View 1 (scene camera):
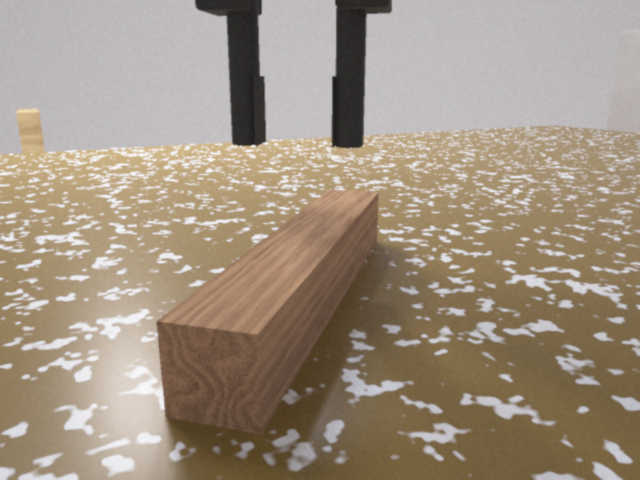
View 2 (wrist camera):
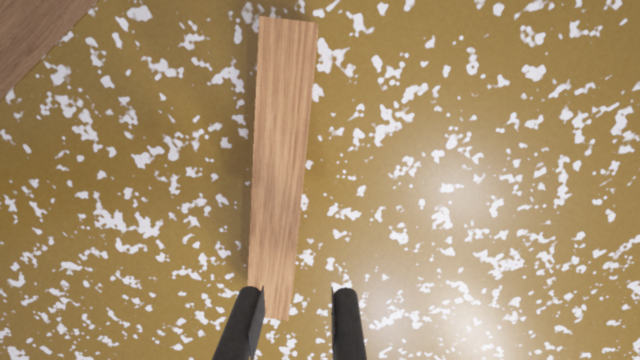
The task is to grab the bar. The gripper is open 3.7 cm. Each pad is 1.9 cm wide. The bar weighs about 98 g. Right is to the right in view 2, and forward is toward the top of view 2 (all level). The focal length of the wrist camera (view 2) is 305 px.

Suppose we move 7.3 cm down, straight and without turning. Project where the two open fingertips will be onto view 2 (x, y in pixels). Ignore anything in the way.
(282, 236) and (329, 236)

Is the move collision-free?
No.
